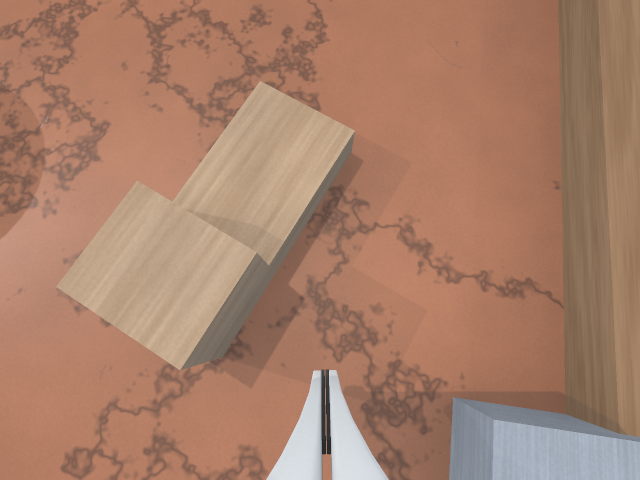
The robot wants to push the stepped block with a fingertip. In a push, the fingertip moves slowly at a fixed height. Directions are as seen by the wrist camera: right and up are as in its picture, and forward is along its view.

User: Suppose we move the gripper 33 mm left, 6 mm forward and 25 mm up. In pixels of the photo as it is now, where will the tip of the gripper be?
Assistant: [203, 276]

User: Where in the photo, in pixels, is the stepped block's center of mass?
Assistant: [222, 232]

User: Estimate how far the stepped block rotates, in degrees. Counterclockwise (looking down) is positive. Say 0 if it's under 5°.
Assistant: -12

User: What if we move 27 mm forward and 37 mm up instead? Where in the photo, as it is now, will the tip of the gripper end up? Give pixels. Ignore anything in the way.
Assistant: [323, 232]
